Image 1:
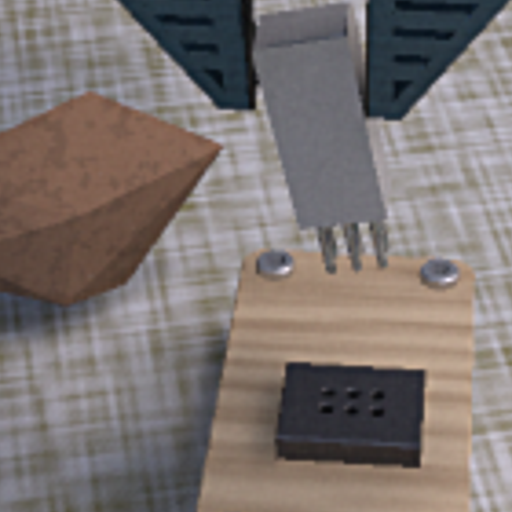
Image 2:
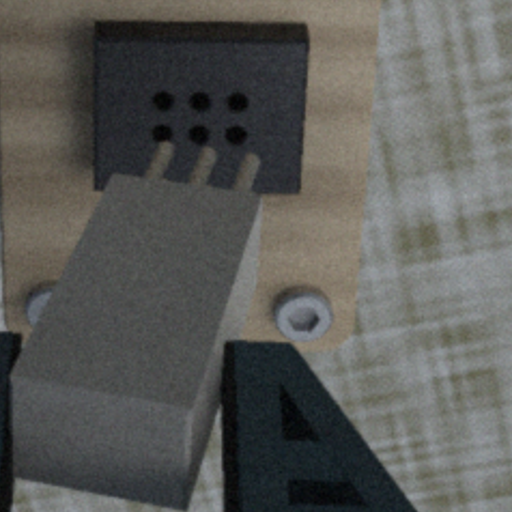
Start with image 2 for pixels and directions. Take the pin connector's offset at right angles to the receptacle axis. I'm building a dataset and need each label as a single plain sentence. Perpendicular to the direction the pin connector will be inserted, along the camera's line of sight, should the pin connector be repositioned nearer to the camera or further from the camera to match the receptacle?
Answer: It should be repositioned further from the camera.
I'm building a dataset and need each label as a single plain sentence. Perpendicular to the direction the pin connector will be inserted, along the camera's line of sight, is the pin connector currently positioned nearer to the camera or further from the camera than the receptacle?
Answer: It is positioned nearer to the camera.
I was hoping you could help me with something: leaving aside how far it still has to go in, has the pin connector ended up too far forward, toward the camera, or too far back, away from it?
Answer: forward
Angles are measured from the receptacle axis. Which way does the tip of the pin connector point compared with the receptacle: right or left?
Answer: Right
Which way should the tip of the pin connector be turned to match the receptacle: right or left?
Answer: Left
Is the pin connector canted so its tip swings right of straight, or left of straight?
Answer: Right
